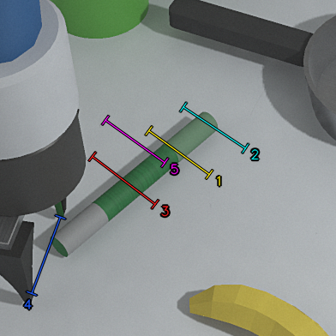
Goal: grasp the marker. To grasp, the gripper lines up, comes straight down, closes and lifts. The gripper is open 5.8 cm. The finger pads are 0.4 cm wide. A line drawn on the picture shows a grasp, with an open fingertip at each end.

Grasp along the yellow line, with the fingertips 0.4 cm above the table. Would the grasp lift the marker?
Yes
